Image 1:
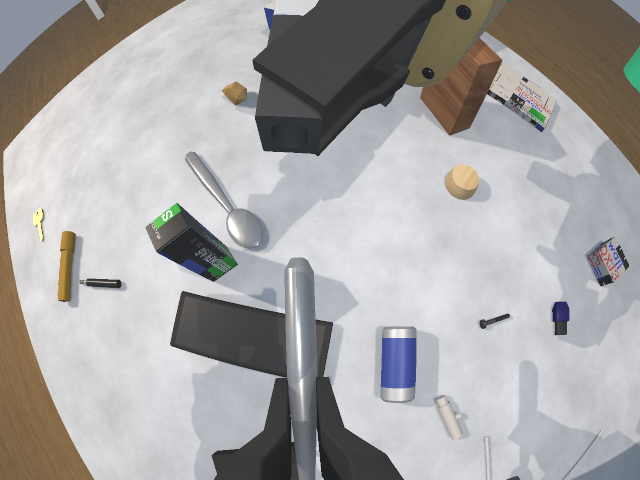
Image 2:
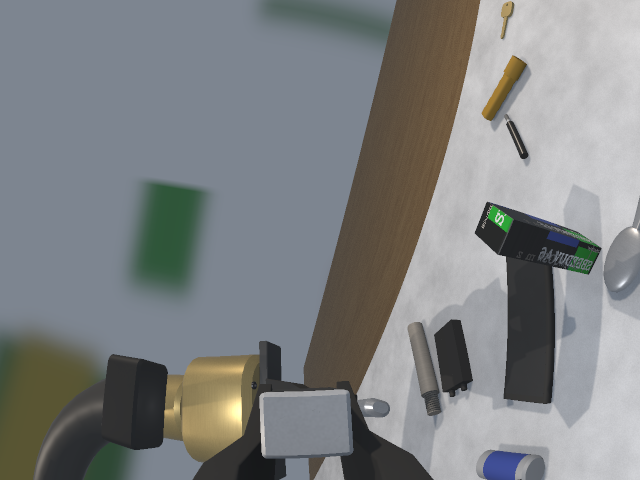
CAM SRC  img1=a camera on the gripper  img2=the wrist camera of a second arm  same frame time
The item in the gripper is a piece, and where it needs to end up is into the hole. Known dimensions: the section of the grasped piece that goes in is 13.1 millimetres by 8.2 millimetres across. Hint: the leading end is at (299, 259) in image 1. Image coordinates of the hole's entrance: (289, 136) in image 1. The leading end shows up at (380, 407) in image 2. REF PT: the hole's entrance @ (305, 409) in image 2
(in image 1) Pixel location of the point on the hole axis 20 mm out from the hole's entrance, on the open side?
(283, 210)
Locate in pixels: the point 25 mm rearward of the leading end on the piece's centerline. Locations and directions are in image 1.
(301, 332)
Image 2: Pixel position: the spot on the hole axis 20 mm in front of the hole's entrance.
(305, 405)
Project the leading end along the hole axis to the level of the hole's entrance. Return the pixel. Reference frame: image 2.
(398, 412)
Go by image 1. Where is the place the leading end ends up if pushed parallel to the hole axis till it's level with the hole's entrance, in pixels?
(304, 179)
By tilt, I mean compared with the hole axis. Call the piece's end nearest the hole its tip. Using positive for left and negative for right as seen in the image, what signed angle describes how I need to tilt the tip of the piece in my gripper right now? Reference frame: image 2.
8°
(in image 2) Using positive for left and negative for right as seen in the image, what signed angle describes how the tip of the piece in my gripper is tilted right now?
-8°
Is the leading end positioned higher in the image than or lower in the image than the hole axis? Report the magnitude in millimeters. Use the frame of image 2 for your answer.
2.6 mm lower
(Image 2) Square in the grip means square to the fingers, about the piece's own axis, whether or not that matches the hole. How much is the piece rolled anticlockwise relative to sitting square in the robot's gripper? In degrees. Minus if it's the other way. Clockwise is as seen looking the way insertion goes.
22
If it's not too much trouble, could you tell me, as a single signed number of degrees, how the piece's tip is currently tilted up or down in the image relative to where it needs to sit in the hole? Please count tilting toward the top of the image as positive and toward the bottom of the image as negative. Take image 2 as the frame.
+5°
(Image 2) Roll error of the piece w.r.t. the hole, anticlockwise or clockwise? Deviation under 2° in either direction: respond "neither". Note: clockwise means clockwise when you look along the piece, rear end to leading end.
Anticlockwise
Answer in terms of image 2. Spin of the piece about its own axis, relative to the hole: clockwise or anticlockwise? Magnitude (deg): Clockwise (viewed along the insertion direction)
22° anticlockwise
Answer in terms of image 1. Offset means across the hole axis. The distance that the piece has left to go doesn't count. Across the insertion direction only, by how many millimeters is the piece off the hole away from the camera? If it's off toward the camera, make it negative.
+34.1 mm
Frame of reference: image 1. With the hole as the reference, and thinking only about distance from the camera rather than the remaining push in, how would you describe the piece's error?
Further from the camera than the target
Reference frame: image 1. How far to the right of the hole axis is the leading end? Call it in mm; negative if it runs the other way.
5.5
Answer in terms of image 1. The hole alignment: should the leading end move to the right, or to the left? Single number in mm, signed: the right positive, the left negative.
-5.5
